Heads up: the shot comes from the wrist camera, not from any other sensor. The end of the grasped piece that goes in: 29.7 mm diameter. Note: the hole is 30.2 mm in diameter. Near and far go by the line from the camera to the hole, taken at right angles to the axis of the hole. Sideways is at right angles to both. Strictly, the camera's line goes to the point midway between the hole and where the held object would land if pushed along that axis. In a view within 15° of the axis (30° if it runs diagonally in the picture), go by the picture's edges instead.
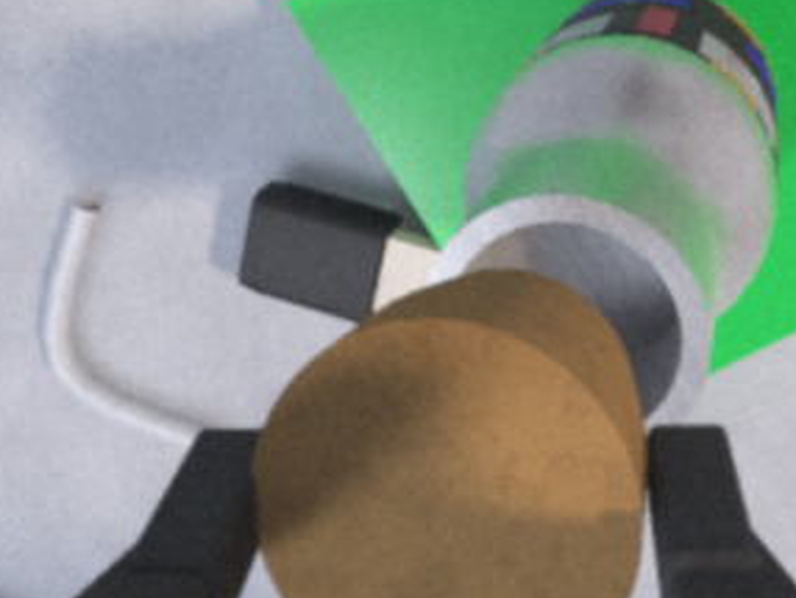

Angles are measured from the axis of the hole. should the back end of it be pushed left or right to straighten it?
right

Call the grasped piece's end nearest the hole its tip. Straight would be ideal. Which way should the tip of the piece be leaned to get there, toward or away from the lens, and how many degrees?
Toward the lens, 5°

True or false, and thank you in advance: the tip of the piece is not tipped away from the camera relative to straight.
False

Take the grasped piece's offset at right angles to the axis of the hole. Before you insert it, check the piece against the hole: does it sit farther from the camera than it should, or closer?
Closer

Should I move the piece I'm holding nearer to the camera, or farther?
I should move it farther.

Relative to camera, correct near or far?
Far
